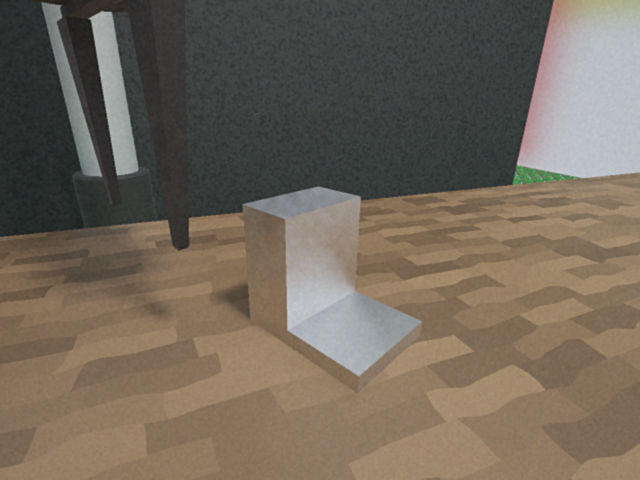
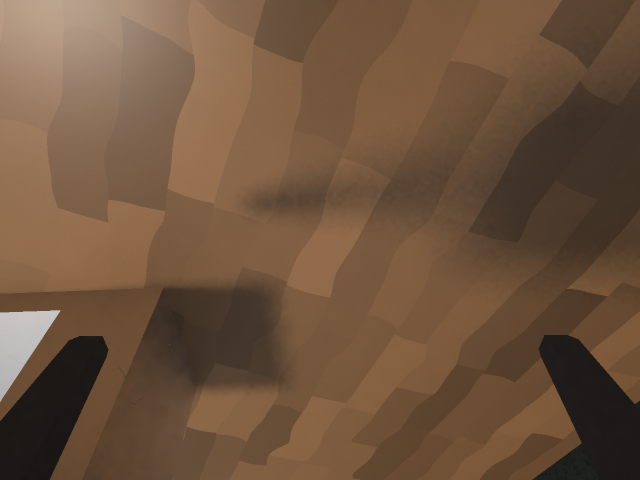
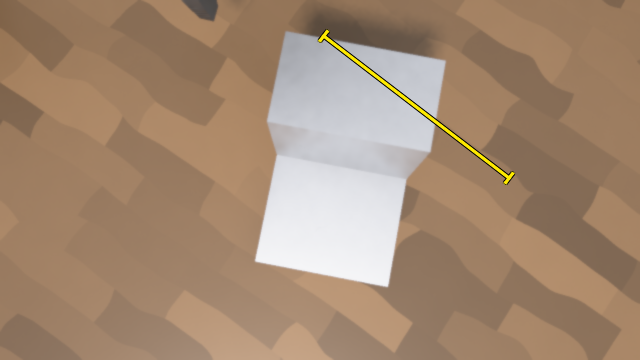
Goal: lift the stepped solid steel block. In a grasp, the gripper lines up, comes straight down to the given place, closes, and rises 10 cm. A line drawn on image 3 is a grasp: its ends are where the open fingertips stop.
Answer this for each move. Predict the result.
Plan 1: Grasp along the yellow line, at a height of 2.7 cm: It slips out as the fingers close.
